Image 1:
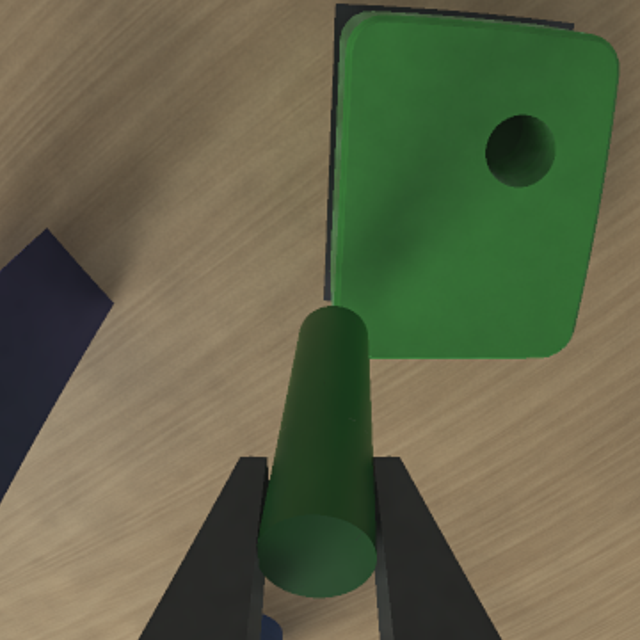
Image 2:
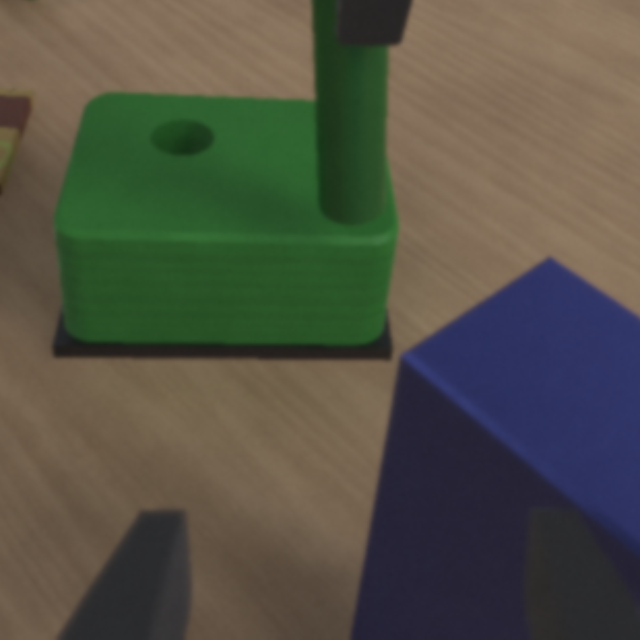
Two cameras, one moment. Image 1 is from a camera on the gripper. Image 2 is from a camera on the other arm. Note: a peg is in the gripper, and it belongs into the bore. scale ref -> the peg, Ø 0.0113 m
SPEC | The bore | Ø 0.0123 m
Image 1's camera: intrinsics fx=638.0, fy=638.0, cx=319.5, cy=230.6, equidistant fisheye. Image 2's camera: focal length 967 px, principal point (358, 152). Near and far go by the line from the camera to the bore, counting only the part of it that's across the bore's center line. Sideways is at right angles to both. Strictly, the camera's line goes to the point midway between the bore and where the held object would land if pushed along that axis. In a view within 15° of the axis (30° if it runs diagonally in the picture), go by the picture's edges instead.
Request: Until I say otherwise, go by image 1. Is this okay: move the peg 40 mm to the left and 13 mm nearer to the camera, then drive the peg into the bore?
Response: Not yet. That move goes the wrong way. Tilt the peg's rear end 7 degrees further from the camera, pivoting on its tip. Shift the peg 40 mm to the right and 13 mm nearer to the camera. Then push it straight in.
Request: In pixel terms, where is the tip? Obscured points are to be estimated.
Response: (333, 337)
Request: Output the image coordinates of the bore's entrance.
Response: (521, 151)
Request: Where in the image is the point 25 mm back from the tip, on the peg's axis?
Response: (327, 419)
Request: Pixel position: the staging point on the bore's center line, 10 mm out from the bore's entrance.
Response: (541, 167)
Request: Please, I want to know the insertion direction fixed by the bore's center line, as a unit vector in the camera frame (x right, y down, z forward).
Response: [0.00, -0.36, 0.93]
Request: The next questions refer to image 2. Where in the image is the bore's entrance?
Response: (182, 137)
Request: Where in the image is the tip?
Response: (351, 202)
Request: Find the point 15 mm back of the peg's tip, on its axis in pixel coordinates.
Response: (351, 132)
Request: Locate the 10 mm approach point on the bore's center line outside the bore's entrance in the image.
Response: (182, 93)
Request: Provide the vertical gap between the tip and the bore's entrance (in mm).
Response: 9 mm
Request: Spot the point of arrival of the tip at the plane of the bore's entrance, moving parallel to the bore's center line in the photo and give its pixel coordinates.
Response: (347, 241)
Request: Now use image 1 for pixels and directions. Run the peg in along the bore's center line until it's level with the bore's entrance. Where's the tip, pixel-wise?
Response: (332, 312)
